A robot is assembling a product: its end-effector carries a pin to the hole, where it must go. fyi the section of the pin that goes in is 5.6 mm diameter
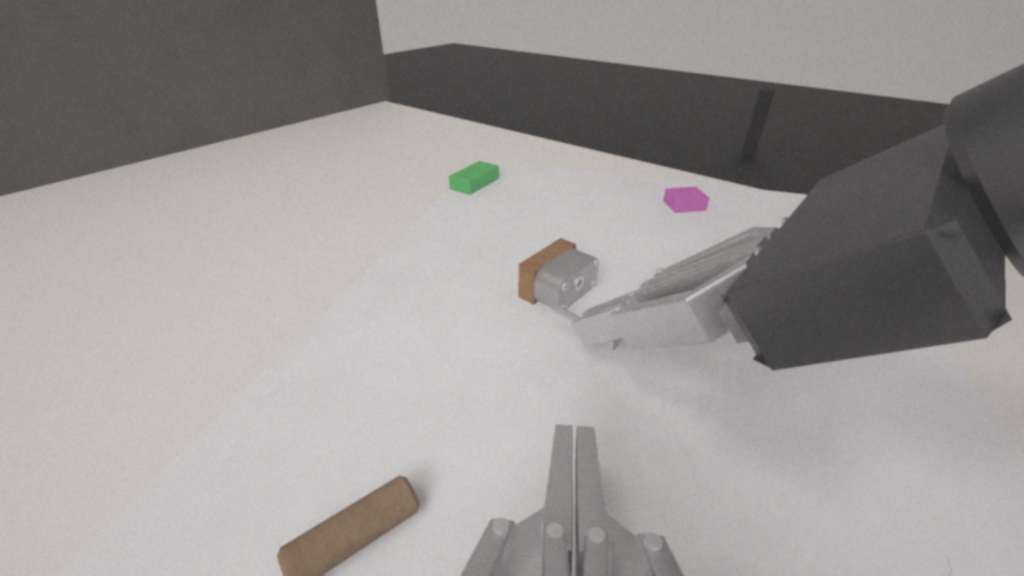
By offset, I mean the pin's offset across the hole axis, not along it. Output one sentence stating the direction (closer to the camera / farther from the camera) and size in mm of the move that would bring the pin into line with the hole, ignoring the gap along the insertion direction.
Move it 33 mm farther from the camera.
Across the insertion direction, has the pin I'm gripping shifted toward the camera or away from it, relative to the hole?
It has shifted toward the camera.
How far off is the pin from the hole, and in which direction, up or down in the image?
22 mm down
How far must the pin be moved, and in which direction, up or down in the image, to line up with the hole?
22 mm up
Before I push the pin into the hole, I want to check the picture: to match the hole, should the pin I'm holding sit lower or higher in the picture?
higher
